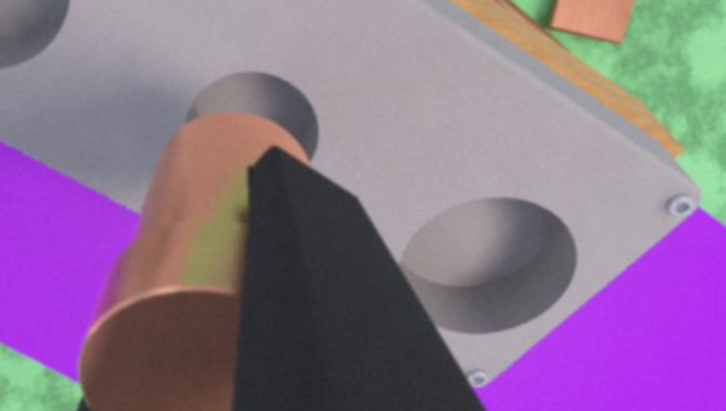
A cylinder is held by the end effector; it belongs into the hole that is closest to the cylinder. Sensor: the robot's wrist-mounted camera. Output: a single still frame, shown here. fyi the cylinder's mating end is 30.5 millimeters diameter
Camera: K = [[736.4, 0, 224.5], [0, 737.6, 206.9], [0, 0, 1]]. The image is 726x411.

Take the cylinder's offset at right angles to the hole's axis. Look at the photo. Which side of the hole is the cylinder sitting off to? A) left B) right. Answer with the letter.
A

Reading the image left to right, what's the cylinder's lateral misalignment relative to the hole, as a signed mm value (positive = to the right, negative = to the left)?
-2.6 mm

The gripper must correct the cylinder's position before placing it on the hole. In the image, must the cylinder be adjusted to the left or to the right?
To the right

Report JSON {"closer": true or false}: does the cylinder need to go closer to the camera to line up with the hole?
{"closer": false}

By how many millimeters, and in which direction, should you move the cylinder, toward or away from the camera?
4.0 mm away from the camera

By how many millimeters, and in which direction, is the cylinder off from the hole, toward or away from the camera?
4.0 mm toward the camera
